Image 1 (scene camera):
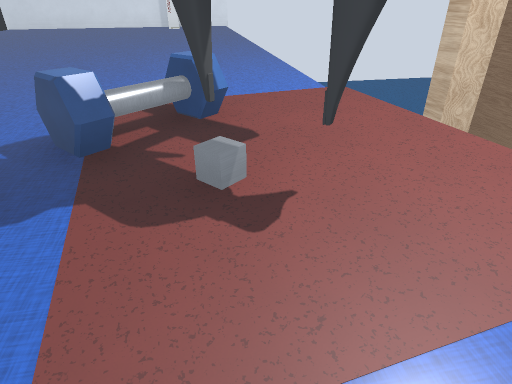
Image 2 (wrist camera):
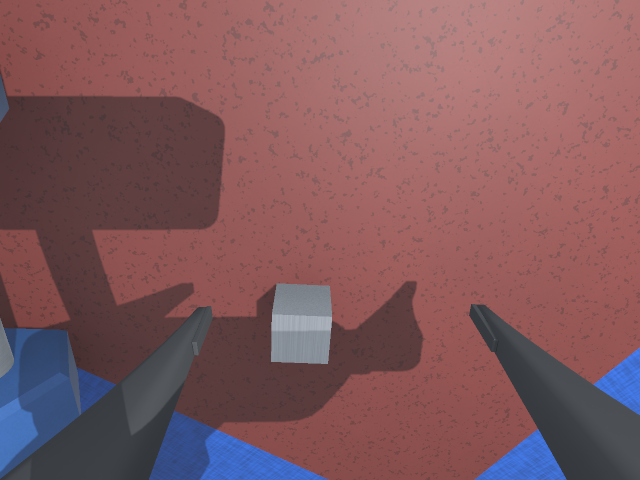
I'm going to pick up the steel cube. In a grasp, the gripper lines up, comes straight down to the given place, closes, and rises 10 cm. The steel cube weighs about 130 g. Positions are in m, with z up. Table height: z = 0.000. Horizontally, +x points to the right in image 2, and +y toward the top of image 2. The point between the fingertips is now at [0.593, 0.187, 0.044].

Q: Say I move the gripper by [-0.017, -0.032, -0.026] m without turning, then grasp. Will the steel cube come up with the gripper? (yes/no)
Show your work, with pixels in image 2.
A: Open fingertips: [195, 338] and [400, 336]
Their height above the table: 0.018 m
Way in: clear.
The fingers overlap it by 0.007 m from their tips.
Width at the pads: 0.025 m
Once gripped, the pads press on it head-on.
Weight: about 130 g
Center of mass: [301, 322], 0.004 m horizontally from the middle of where it's gripped
The pads can hold that.
Answer: yes
